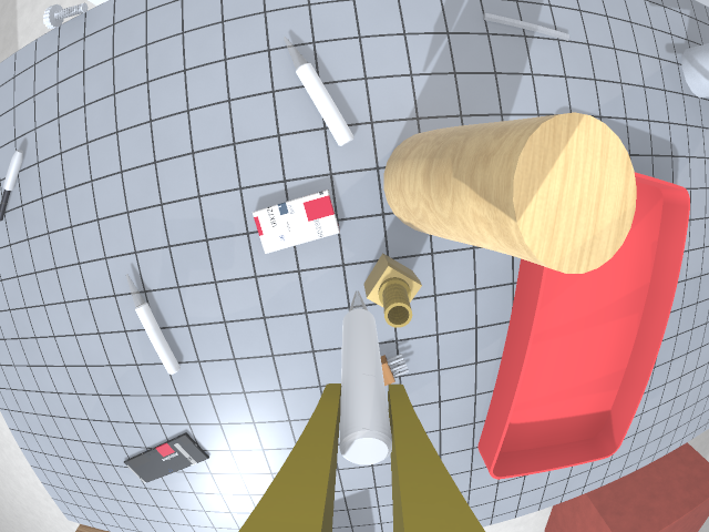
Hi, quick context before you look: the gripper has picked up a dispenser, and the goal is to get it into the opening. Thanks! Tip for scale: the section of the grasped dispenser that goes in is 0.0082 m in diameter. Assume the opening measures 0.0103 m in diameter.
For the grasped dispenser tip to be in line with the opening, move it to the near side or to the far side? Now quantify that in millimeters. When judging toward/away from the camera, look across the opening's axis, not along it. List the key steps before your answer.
Tip at (357, 292), opening at (398, 315)
Gap along the axis ≈ 30.3 mm
Pushed straight in, it lands at (358, 265)
Its miss has a component of 53.2 px to the near side
Scale that way ≈ 1.99 px/mm
Offset = 53.2 / 1.99 = 26.7 mm
So: 26.7 mm to the far side

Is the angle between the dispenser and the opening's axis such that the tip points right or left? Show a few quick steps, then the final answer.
Tip at (357, 292)
50 mm back along its center line: (361, 372)
If it were straight, that would be at (352, 373)
The difference has a component of 9.3 px right
At about 4.01 px/mm, that's 9.3 / 4.01 = 2.3 mm
Its back end leans asin(2.3 / 50) = 3° that way, so its tip points left
So: left

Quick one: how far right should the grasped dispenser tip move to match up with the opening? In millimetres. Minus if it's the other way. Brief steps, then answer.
Tip at (357, 292), opening at (398, 315)
Gap along the axis ≈ 30.3 mm
Pushed straight in, it lands at (358, 265)
Its miss has a component of 35.5 px left
Scale that way ≈ 2.17 px/mm
Offset = 35.5 / 2.17 = 16.4 mm
So: 16.4

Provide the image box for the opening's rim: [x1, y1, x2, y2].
[387, 305, 409, 324]

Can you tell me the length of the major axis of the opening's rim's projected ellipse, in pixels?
21

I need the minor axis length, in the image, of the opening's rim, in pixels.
19

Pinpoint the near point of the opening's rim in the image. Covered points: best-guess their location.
(397, 305)

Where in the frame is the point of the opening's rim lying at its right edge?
(409, 314)

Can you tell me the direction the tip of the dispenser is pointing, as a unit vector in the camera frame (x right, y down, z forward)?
[-0.02, -0.33, 0.94]

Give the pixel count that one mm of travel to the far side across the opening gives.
1.9

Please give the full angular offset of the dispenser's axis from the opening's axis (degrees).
3
